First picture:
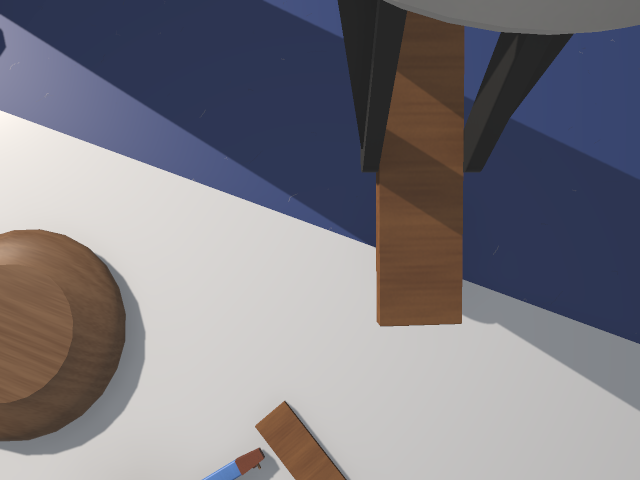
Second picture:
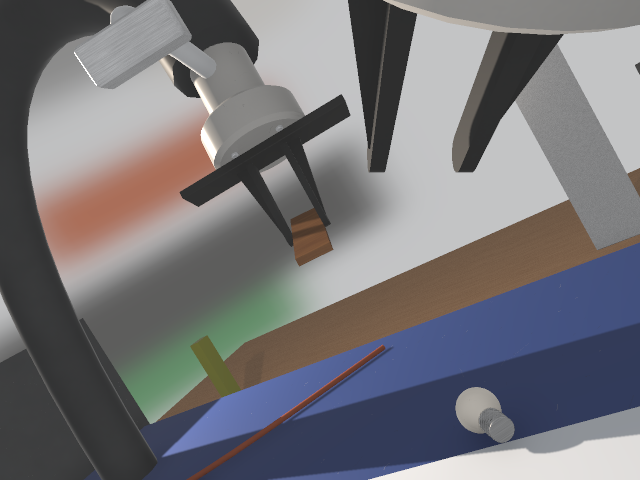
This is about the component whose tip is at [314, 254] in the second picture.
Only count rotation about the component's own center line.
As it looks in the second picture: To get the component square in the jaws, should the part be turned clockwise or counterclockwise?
counterclockwise

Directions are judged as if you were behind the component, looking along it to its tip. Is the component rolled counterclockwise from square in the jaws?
yes

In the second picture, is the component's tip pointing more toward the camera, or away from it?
toward
